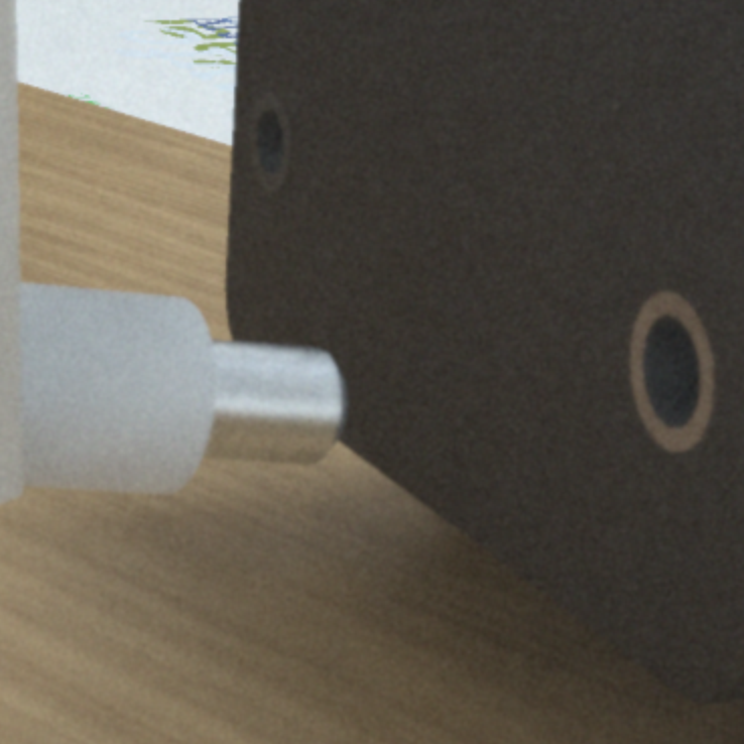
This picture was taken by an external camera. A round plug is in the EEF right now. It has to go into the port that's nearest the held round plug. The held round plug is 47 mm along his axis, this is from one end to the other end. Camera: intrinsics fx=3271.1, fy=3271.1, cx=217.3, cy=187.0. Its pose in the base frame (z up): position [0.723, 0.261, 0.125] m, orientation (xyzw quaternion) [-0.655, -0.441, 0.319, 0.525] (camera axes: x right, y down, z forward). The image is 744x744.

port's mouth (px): (671, 371)
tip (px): (327, 407)
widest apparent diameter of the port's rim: 114 px
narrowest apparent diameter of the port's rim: 58 px
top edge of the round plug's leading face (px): (328, 367)
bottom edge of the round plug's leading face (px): (325, 448)
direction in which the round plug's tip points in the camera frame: [0.89, 0.10, 0.45]
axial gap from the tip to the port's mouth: 32.2 mm
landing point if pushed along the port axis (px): (677, 376)
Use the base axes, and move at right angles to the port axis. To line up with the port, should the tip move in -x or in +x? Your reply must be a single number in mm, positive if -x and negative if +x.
0.9
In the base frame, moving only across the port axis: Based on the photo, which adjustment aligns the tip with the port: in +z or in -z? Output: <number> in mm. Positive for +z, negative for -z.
0.1
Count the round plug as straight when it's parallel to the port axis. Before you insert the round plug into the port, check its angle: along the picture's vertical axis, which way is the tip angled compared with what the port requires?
Down
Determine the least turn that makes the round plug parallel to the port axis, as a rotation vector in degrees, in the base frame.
[10, 0, -2]
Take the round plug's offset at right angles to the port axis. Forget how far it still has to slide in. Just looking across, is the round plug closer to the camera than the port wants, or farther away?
closer
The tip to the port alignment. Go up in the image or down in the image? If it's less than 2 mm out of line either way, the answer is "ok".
ok
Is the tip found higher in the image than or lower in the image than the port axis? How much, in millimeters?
lower, 0.4 mm
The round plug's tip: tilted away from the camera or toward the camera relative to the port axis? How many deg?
away, 5.1°
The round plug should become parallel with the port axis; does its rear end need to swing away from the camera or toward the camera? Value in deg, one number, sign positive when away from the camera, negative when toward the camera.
5.1
